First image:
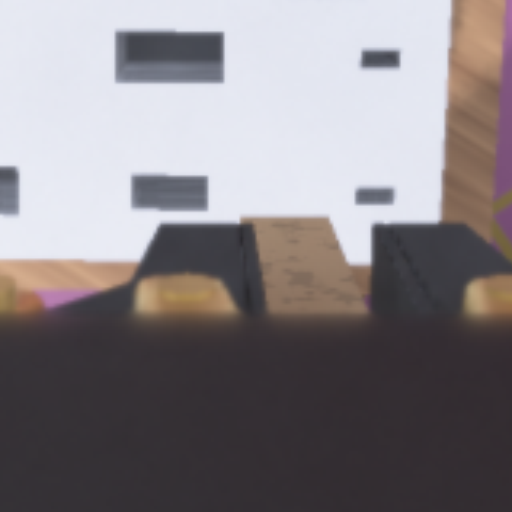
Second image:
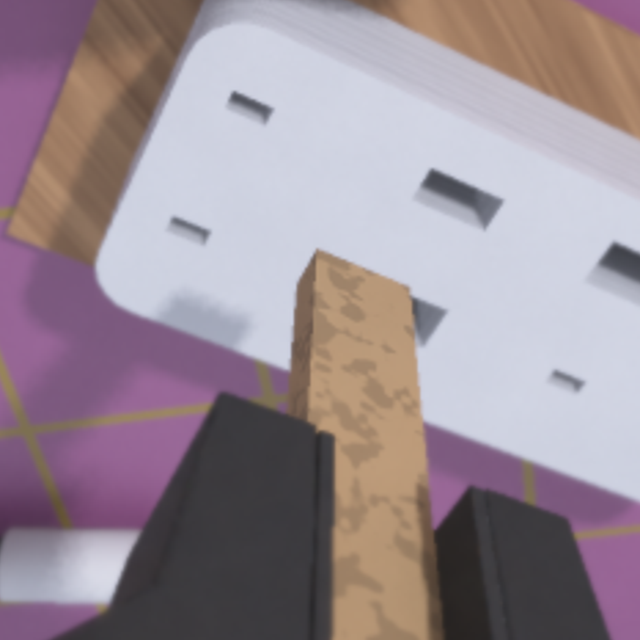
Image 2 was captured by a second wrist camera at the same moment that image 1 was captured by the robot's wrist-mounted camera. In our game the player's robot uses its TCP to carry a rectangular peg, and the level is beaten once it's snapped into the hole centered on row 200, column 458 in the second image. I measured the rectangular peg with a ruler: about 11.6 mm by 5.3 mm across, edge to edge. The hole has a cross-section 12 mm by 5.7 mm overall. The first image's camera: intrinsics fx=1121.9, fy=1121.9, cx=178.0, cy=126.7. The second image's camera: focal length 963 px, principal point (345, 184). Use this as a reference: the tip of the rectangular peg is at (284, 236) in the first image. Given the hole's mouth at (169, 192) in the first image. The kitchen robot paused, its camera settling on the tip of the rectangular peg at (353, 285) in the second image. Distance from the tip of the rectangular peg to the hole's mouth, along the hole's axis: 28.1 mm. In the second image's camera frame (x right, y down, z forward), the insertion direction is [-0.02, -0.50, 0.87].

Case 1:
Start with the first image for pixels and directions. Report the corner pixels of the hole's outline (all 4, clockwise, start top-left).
(130, 174), (207, 175), (207, 211), (131, 210)
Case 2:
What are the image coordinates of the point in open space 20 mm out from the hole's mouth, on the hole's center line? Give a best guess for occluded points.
(162, 230)
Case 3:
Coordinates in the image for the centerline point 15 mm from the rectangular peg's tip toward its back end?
(293, 273)
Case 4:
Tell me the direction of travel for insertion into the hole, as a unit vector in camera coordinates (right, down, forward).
[0.04, -0.20, 0.98]
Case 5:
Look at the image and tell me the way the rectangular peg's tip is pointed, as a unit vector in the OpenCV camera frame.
[0.02, -0.20, 0.98]
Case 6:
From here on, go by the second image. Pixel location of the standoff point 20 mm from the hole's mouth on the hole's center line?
(477, 283)
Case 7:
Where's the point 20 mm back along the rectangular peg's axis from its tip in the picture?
(354, 408)
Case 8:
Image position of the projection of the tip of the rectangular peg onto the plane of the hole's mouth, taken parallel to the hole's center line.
(348, 165)
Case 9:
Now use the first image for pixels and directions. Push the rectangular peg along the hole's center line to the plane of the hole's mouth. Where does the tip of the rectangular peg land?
(274, 182)
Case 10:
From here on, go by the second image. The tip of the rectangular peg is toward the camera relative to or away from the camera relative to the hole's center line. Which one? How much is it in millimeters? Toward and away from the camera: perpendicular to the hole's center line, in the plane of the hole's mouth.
toward, 8.0 mm
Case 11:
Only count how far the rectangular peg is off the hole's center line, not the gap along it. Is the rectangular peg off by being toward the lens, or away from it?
Toward the lens, 8.0 mm.
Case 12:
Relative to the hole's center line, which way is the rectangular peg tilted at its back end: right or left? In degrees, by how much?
left, 1 degree
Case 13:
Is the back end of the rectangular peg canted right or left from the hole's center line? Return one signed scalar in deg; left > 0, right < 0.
1
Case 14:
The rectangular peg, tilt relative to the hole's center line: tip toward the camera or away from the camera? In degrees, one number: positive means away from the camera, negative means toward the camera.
1
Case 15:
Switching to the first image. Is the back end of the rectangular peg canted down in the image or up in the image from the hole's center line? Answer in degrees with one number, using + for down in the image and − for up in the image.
0
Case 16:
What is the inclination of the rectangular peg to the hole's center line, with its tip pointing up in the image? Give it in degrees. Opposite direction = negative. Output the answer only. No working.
0
